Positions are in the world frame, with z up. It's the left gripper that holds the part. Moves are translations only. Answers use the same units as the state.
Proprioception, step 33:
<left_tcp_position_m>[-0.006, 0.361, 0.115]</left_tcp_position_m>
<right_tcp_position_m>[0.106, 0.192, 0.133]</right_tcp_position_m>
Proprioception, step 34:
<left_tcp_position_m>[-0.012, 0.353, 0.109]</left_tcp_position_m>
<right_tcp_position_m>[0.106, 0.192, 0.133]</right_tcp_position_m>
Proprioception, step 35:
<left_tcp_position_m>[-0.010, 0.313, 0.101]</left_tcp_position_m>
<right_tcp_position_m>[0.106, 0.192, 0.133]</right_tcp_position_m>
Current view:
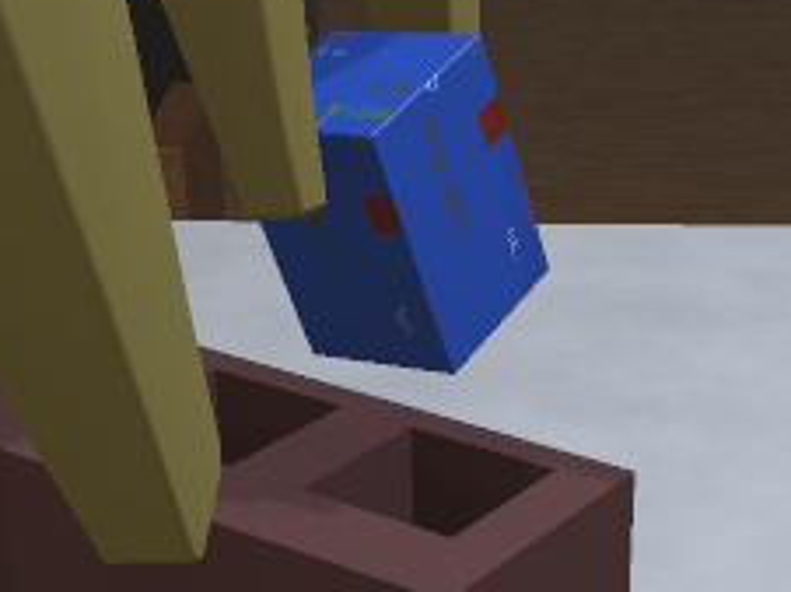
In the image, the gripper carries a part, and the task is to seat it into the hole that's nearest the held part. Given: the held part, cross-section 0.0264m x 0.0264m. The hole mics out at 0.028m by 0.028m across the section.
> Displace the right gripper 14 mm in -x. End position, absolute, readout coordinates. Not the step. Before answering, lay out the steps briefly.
Now at [0.106, 0.192, 0.133]
Move by [-0.014, 0.000, 0.000]
x: 0.106 - 0.014 = 0.092
y: 0.192 + 0.000 = 0.192
z: 0.133 + 0.000 = 0.133
Final answer: [0.092, 0.192, 0.133]

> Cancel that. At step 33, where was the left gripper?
[-0.006, 0.361, 0.115]

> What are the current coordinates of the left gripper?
[-0.010, 0.313, 0.101]

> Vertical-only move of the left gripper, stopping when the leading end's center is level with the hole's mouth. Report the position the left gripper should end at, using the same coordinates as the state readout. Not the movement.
[-0.010, 0.313, 0.077]
